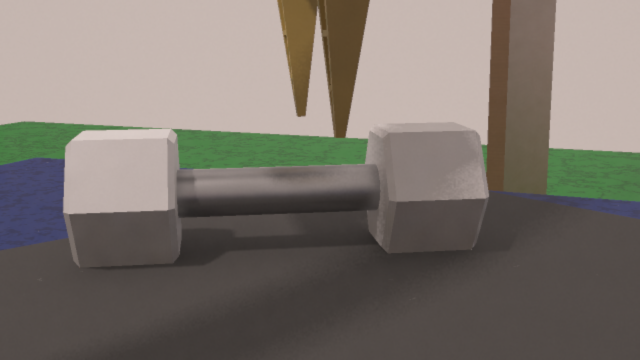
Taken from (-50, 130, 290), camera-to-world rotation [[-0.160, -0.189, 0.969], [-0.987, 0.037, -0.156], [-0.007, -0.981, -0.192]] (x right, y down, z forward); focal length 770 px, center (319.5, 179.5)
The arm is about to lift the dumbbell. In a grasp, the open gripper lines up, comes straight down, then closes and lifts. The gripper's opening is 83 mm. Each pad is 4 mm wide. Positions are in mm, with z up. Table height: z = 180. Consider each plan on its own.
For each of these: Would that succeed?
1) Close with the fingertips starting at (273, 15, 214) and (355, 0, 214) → No.
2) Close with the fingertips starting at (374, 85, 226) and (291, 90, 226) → No.
